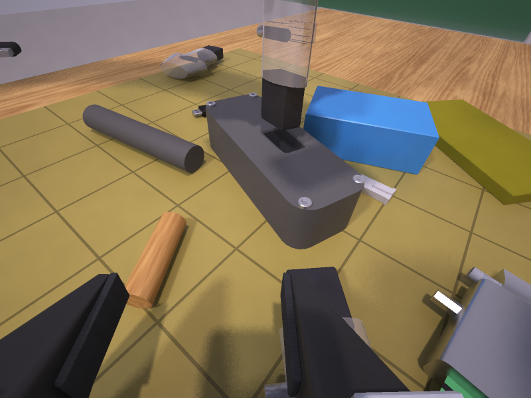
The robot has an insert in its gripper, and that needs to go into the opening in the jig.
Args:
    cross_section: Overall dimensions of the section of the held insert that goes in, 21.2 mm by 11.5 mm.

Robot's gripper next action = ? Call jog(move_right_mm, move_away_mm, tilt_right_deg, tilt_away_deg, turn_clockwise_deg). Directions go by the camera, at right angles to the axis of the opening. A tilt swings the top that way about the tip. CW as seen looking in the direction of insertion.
jog(3.3, 5.1, 1, -9, 0)

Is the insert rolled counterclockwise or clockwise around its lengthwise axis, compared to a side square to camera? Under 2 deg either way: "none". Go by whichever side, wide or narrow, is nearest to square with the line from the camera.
Counterclockwise
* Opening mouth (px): (284, 138)
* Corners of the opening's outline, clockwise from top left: (263, 132), (283, 126), (306, 145), (285, 152)
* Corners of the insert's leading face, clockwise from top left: (261, 118), (278, 115), (299, 127), (281, 130)
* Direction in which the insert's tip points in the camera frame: [-0.04, 0.81, 0.59]
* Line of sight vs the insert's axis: 70 deg
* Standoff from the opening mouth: 12.8 mm
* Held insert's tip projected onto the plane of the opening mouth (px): (278, 143)
